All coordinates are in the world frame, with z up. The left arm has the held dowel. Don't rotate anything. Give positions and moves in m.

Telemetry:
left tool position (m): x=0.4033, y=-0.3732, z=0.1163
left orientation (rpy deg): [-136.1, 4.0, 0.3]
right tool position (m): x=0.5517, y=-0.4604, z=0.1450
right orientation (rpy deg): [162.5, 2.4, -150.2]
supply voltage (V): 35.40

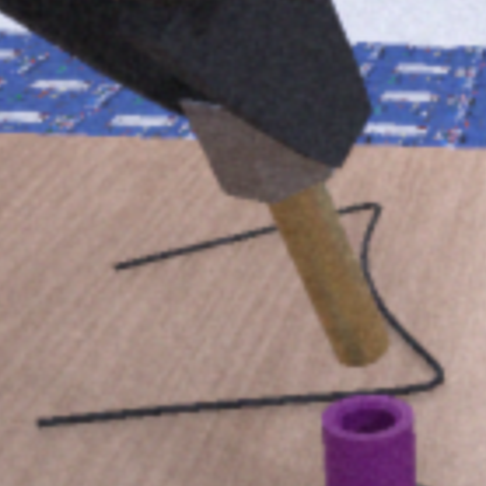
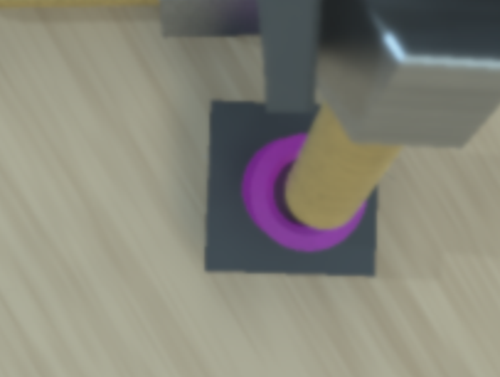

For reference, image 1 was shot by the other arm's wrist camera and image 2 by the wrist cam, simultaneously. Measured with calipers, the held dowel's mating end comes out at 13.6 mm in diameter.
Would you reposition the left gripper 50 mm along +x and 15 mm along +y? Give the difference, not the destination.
x=0.0500, y=0.0150, z=0.0000

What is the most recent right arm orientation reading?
[162.5, 2.4, -150.2]
